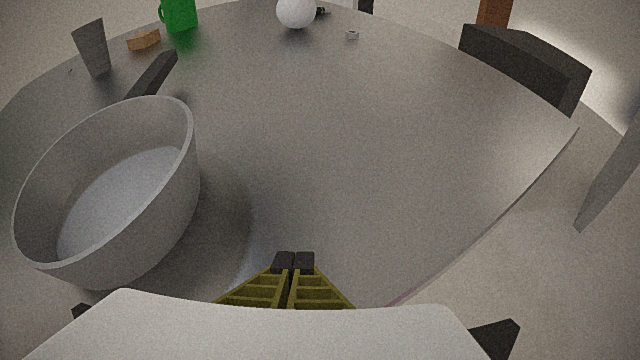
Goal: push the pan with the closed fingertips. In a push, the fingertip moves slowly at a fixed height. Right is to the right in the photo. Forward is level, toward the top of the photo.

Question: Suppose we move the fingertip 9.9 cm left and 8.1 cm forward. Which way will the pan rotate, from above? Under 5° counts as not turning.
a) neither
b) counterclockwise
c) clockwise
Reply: b
